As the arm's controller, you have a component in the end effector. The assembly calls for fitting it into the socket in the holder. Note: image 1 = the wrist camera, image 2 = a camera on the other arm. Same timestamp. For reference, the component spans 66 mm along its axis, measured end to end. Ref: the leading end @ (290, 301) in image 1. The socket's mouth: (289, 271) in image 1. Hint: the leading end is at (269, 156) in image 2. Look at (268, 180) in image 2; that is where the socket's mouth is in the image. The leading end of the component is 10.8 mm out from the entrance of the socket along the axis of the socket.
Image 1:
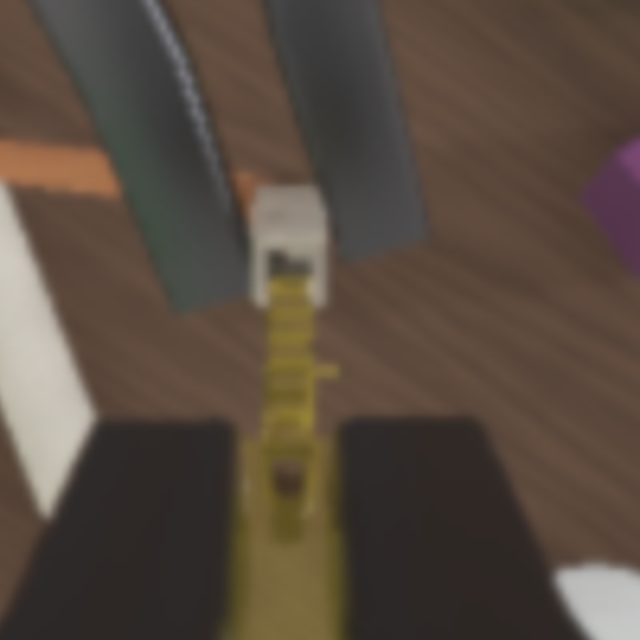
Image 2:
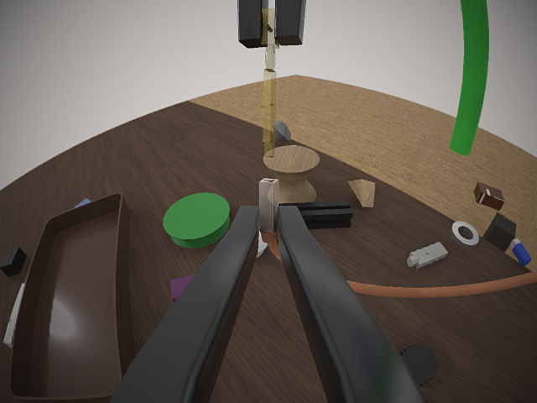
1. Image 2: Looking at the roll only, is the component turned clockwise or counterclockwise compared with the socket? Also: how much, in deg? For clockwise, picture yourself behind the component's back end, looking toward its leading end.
Hard to tell from this view: somewhere between 25 deg clockwise and 14 deg counterclockwise. I'd look again from closer, or from another side.

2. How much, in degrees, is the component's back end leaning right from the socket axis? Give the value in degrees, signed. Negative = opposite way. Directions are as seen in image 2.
0
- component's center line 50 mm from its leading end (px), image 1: (288, 500)
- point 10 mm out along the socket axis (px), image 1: (290, 298)
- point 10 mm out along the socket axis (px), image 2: (269, 158)
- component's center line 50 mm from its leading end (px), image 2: (270, 44)
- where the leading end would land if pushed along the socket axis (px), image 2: (268, 180)
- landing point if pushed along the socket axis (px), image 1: (289, 272)
